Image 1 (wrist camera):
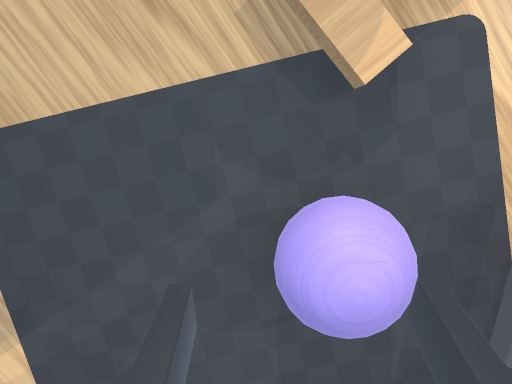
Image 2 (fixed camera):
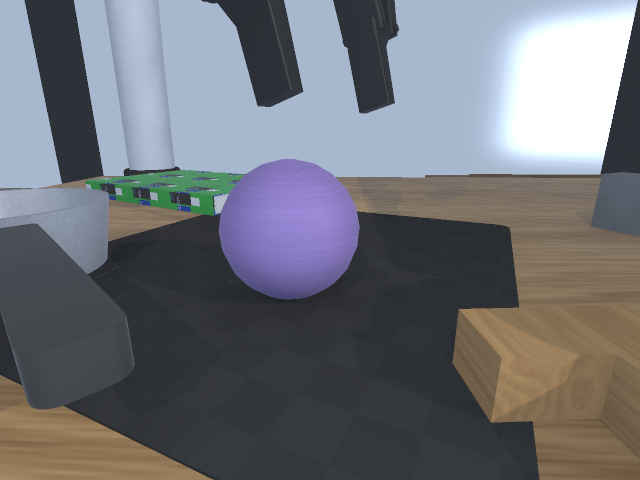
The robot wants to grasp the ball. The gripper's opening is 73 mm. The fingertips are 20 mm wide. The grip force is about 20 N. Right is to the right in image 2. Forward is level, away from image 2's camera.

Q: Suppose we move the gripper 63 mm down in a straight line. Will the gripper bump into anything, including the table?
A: Yes.
